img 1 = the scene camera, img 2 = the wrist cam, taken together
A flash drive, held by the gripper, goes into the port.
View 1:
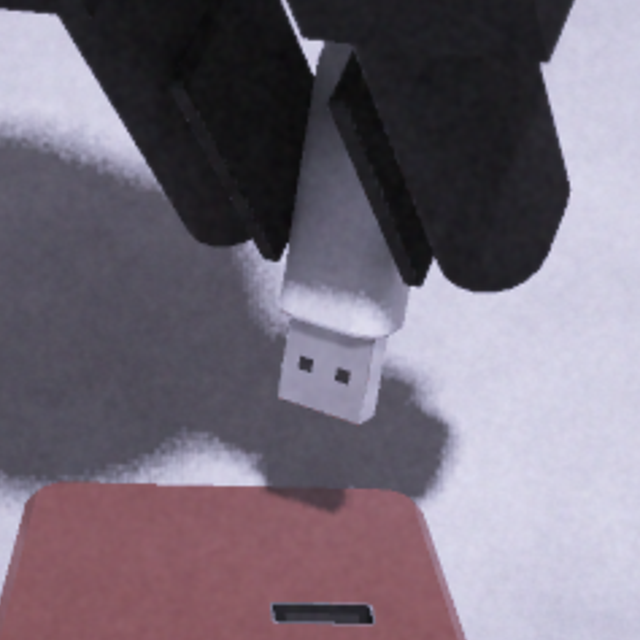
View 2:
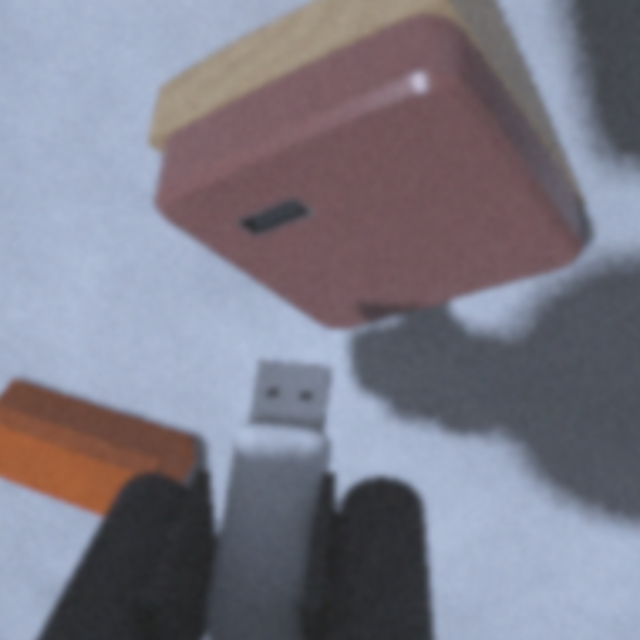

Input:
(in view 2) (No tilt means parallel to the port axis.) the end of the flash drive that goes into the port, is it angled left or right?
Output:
right

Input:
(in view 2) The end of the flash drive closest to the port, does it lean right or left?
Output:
It leans right.

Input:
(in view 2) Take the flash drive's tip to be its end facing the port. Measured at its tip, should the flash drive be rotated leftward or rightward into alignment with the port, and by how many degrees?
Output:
Leftward, 5°

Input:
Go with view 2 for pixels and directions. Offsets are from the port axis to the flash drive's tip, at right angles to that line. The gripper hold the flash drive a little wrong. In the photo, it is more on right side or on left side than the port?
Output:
Right side

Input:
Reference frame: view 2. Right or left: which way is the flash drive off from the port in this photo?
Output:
It's off to the right.

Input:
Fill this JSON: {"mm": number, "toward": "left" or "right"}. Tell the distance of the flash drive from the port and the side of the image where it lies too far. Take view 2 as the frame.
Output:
{"mm": 5.4, "toward": "right"}

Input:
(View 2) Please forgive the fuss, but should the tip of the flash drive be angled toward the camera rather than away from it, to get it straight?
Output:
No

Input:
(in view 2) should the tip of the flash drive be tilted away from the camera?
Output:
yes

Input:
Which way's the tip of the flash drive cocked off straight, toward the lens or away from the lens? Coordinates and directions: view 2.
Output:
Toward

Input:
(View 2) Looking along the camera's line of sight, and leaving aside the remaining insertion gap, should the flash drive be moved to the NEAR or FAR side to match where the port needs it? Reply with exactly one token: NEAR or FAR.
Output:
NEAR

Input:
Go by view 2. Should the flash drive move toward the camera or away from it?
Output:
toward

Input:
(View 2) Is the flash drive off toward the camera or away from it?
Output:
away

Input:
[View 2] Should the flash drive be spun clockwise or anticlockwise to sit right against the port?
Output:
anticlockwise

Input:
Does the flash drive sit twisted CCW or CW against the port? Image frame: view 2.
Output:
It sits twisted 32° CW.

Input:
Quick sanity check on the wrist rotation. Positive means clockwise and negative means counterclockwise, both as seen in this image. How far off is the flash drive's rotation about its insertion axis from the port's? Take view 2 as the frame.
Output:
32°
